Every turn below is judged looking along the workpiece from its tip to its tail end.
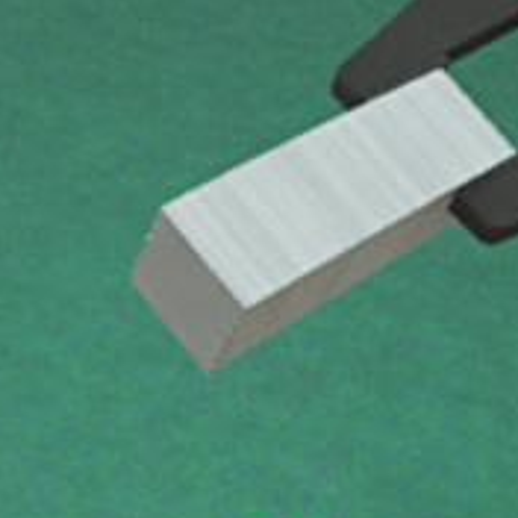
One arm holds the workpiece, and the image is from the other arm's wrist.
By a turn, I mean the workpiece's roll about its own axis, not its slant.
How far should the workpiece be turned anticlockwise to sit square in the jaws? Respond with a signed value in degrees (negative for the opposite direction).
4
